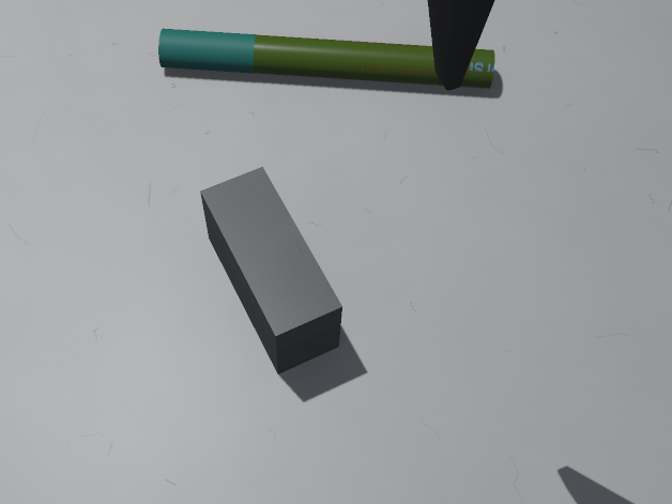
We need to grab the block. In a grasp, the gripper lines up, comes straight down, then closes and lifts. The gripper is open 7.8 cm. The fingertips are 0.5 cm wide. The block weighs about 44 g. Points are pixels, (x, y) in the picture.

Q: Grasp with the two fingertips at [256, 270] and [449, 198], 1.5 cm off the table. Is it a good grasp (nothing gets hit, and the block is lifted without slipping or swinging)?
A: No.
